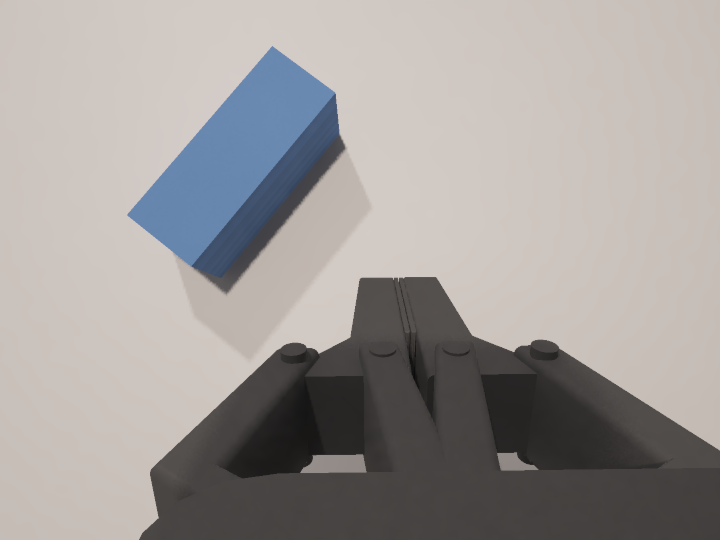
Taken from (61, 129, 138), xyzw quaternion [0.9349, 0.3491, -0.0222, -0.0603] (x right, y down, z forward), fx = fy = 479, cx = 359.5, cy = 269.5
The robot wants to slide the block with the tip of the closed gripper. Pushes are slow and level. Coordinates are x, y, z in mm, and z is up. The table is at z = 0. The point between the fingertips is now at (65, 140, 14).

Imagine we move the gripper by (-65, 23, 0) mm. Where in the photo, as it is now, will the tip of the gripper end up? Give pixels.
(273, 89)

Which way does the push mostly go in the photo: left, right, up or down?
up

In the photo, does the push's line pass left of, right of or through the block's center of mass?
Right of it

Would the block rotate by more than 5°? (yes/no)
yes

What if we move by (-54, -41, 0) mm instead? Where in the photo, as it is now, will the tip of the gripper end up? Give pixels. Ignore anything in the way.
(137, 289)
